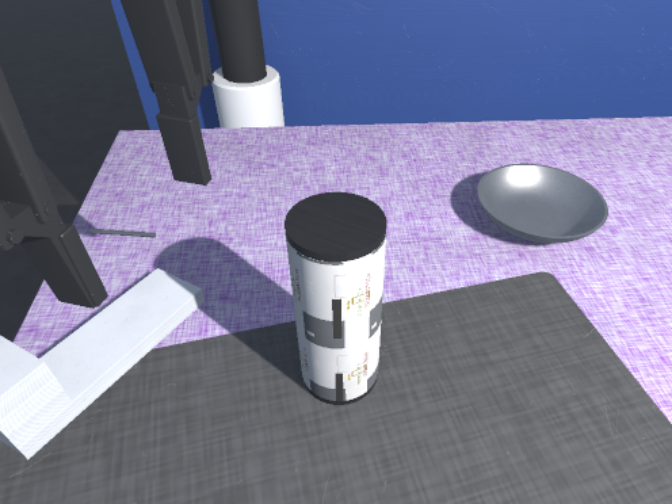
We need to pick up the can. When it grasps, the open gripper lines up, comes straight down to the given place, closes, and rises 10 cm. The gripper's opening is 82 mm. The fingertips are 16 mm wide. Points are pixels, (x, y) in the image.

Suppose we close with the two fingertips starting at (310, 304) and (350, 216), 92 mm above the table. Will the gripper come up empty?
Yes
